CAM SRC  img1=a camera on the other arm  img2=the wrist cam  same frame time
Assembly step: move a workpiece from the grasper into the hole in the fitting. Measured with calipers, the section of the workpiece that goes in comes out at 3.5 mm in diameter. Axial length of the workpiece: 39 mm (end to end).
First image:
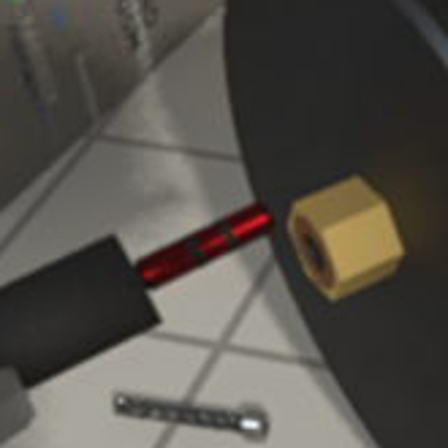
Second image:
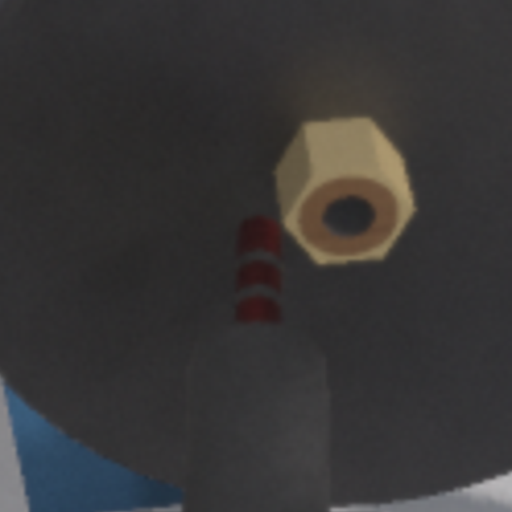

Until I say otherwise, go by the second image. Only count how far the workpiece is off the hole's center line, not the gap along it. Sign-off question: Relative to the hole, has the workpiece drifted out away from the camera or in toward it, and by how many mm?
In toward the camera, 1.1 mm
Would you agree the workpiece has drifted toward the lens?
Yes
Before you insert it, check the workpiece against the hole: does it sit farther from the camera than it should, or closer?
Closer
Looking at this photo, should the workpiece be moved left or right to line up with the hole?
It should be moved right.
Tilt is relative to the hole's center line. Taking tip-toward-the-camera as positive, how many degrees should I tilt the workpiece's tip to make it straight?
-8 degrees
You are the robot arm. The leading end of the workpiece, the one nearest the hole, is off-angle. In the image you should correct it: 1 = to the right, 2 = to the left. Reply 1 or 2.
2
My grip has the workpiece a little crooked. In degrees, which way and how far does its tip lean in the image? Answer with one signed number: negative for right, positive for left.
-6°
